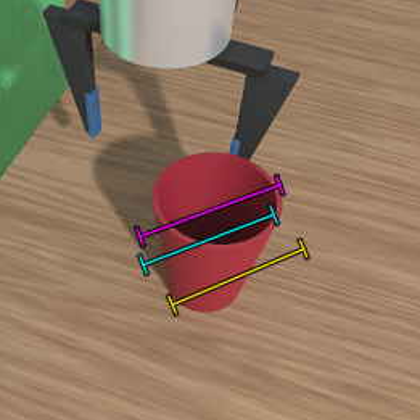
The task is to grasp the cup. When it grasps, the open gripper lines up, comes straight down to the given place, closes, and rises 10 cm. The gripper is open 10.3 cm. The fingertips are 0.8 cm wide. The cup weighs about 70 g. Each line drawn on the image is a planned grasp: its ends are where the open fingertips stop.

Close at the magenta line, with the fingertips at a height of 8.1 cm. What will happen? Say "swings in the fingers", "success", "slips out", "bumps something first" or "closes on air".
success
